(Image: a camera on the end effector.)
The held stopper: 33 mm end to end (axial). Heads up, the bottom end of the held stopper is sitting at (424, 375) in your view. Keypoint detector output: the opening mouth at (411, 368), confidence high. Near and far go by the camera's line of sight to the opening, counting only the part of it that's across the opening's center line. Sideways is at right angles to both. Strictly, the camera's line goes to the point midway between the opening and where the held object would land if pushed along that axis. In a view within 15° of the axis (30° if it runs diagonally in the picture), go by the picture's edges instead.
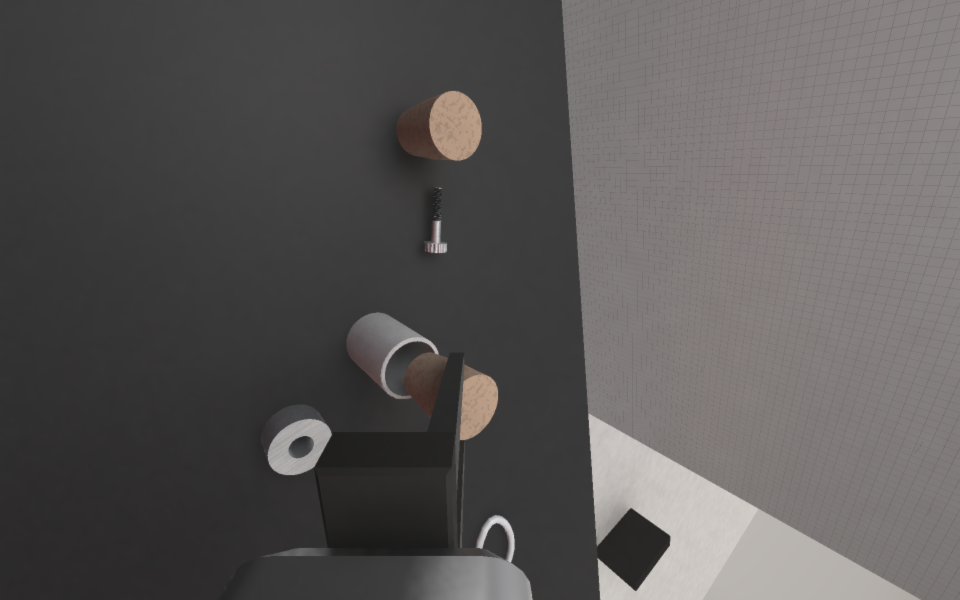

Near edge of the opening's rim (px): (392, 354)
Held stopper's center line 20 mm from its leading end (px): (451, 393)
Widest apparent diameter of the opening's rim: 60 px
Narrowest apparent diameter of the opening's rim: 45 px
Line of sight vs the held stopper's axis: 41°
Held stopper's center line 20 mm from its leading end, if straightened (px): (450, 394)
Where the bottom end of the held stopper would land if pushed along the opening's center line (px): (422, 373)
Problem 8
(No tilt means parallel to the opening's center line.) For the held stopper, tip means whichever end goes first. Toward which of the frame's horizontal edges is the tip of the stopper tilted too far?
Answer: Toward the bottom edge
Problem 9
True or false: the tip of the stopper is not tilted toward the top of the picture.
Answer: True
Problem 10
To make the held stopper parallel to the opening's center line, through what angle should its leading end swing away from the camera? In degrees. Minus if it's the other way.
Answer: 1
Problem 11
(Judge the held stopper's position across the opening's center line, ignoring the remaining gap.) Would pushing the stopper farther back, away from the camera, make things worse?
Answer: Yes
